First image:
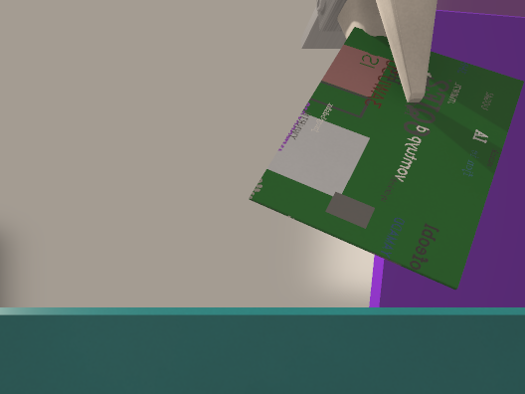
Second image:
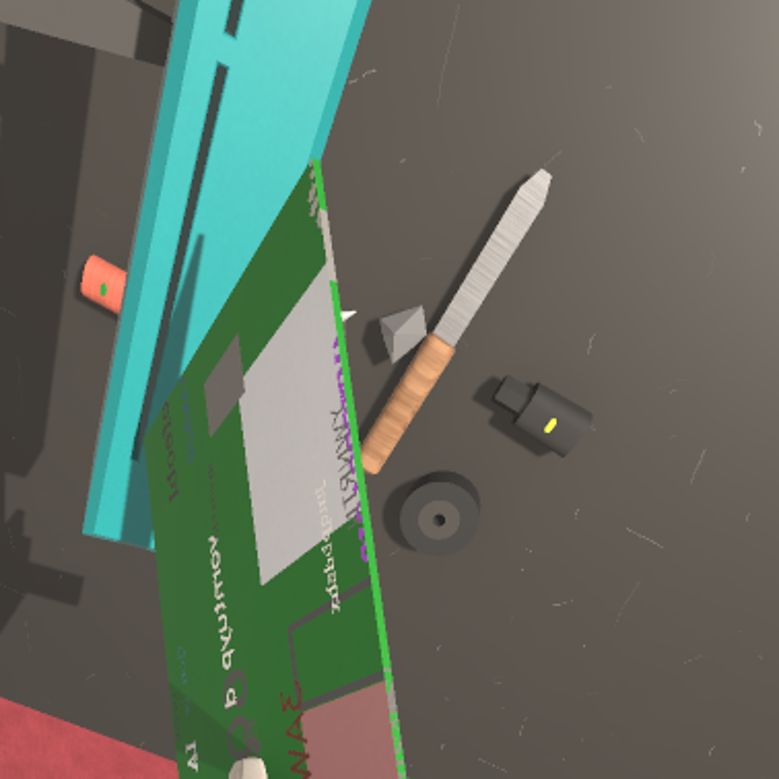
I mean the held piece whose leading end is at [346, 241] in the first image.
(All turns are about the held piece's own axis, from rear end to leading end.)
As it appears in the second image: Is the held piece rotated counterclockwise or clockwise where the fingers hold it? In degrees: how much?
9° clockwise
